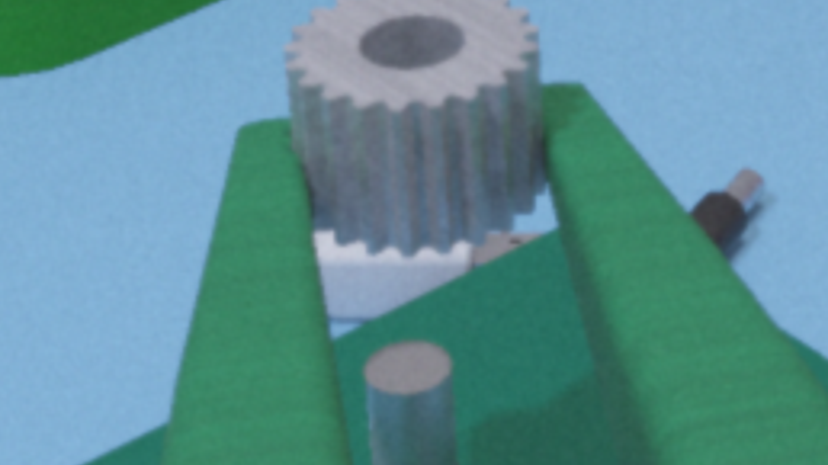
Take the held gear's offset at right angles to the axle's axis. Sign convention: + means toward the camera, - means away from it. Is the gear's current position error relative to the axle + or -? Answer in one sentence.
The error is +.
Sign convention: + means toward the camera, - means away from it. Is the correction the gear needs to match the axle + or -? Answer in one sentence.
The correction is -.
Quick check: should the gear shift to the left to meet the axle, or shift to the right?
It should shift to the left.
